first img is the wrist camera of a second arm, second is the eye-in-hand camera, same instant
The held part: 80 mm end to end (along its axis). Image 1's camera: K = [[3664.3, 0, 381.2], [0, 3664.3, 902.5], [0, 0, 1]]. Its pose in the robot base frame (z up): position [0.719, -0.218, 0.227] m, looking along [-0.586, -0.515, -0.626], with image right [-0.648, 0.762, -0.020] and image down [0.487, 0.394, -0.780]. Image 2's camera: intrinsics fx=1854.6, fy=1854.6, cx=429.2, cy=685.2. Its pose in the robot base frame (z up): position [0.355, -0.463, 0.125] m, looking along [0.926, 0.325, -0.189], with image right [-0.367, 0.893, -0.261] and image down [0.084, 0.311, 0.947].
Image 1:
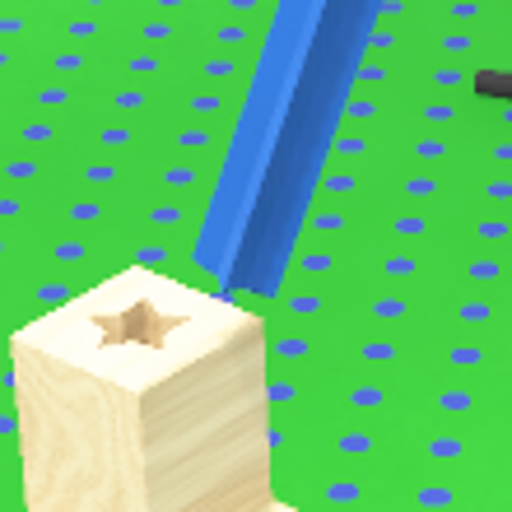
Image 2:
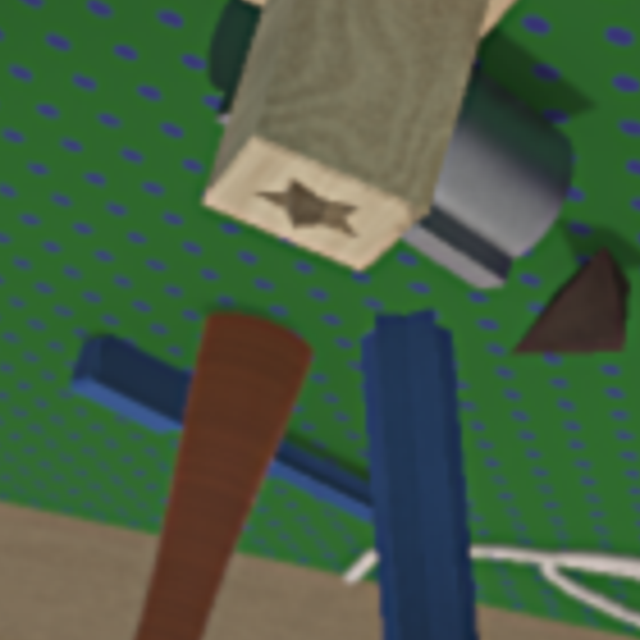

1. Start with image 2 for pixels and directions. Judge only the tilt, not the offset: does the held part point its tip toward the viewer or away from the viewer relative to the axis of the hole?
away

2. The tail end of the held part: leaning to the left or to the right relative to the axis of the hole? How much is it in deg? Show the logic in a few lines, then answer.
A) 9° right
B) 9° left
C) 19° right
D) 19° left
Tip at (405,323)
20 mm back along its center line: (422,537)
If it were straight, that would be at (344,533)
The difference has a component of 75.2 px to the right
At about 11.55 px/mm, that's 75.2 / 11.55 = 6.5 mm
Its tail end leans asin(6.5 / 20) = 19° that way, so its tip points to the left
Answer: C

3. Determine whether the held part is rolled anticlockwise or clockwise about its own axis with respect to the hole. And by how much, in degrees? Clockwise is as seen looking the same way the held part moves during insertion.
23° anticlockwise
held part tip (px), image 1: (236,276)
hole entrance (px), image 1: (137,324)
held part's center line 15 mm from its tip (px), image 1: (285,138)
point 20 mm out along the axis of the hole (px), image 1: (123,128)
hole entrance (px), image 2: (311,209)
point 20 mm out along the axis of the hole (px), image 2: (248,416)
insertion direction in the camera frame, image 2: [0.26, -0.95, 0.19]
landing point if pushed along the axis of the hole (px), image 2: (427,246)
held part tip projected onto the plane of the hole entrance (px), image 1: (240,349)

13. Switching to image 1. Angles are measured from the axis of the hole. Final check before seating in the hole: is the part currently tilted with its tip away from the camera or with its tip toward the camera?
It is tilted with its tip 6° away from the camera.

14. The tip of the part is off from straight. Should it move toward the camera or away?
toward
